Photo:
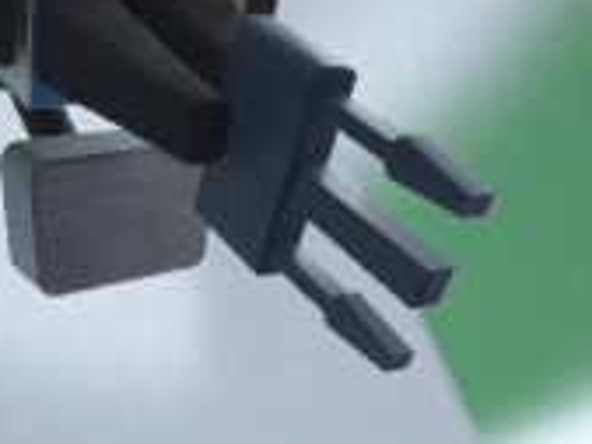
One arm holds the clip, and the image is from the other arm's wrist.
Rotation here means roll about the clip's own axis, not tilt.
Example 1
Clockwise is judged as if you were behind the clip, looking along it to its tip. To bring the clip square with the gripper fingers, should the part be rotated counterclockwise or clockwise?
Clockwise
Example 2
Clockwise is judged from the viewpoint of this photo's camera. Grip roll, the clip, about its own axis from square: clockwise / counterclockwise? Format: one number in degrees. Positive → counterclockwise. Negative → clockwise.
-4
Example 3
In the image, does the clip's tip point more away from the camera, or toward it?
Toward
